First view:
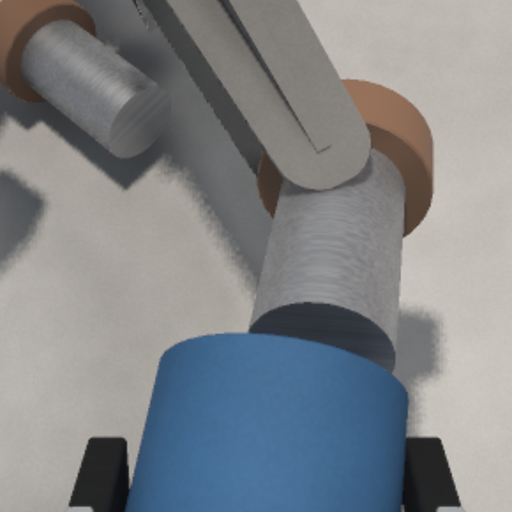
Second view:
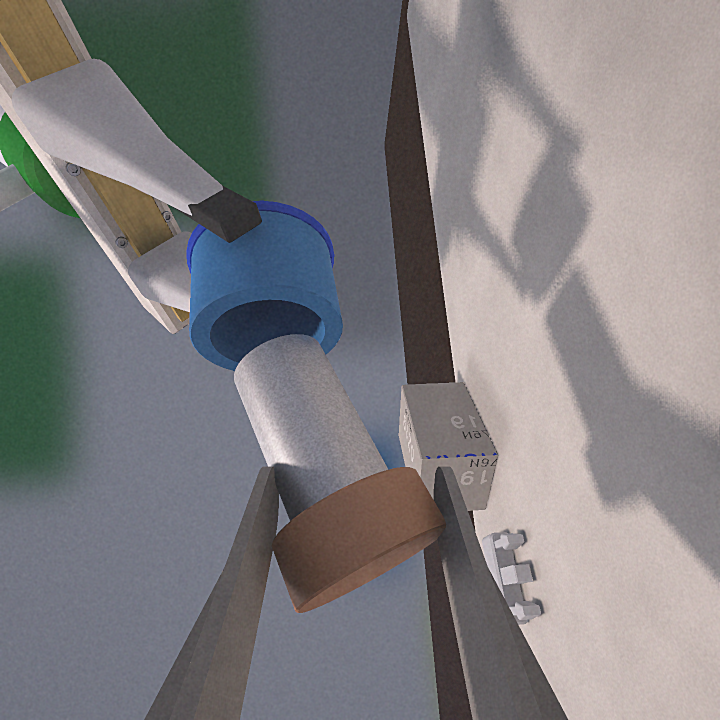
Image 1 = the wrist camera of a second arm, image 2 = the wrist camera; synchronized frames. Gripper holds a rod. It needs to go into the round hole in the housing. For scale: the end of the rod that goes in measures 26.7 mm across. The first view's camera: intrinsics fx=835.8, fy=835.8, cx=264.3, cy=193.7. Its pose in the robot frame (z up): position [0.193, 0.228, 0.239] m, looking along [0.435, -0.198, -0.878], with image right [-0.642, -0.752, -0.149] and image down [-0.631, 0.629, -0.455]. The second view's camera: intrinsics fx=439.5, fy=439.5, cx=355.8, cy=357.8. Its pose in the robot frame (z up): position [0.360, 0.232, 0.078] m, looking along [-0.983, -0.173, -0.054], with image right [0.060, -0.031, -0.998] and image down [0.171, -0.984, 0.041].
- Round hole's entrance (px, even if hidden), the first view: (282, 383)
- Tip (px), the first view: (319, 353)
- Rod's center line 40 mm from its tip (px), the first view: (340, 206)
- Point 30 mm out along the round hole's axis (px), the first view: (304, 234)
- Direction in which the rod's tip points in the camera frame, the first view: [-0.16, 0.64, -0.75]
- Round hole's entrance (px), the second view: (269, 336)
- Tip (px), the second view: (279, 365)
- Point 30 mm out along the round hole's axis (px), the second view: (277, 433)
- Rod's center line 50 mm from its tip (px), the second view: (355, 527)
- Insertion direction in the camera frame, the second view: [-0.17, -0.84, 0.51]
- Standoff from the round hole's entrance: 6.8 mm
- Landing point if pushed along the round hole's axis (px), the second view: (277, 346)
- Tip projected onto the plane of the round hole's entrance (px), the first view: (315, 390)
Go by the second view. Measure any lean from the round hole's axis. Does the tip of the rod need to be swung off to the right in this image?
Yes.
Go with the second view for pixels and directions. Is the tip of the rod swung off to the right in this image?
No.
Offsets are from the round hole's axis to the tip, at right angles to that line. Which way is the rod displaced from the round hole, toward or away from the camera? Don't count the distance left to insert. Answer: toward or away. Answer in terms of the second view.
away
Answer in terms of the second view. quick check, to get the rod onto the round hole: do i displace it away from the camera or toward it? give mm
toward the camera, 5.4 mm
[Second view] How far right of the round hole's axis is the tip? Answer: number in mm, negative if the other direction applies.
2.1
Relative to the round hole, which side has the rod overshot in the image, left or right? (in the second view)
Right
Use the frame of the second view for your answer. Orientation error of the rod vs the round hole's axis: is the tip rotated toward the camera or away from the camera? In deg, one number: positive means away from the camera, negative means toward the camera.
3
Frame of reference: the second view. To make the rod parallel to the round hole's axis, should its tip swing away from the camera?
No
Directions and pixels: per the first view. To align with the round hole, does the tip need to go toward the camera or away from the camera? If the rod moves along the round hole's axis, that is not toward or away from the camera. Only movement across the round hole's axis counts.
Toward
